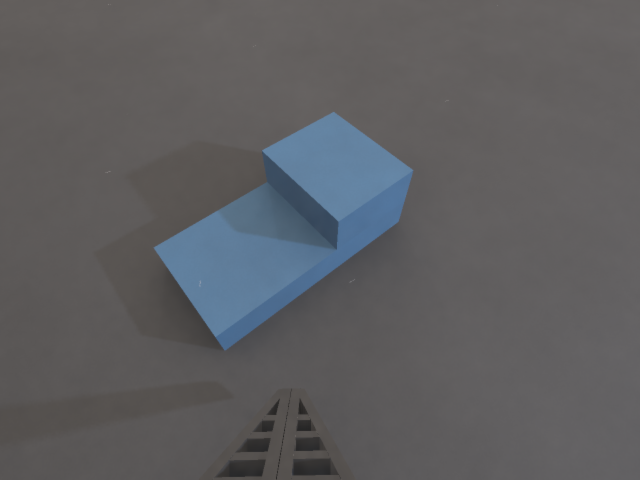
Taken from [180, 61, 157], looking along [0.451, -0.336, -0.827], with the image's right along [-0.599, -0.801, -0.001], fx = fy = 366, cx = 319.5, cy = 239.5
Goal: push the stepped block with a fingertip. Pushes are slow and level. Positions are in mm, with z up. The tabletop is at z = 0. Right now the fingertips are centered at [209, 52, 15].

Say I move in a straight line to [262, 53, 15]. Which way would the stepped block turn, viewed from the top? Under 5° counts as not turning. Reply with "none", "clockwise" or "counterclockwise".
clockwise
